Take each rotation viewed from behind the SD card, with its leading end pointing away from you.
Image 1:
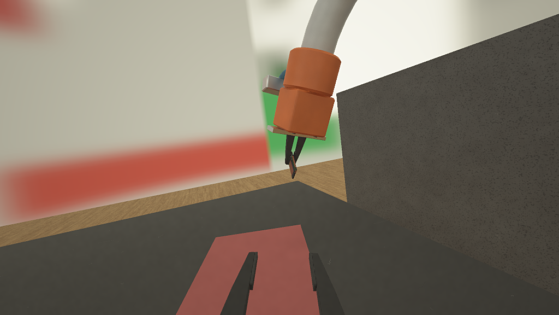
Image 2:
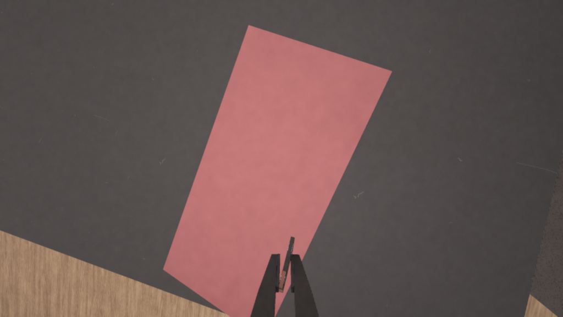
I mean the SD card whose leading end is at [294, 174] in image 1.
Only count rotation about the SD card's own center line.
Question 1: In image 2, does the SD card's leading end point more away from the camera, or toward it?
away
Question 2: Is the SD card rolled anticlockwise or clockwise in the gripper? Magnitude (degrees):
clockwise, 15 deg
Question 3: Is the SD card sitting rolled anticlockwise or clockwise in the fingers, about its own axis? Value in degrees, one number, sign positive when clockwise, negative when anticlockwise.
+15
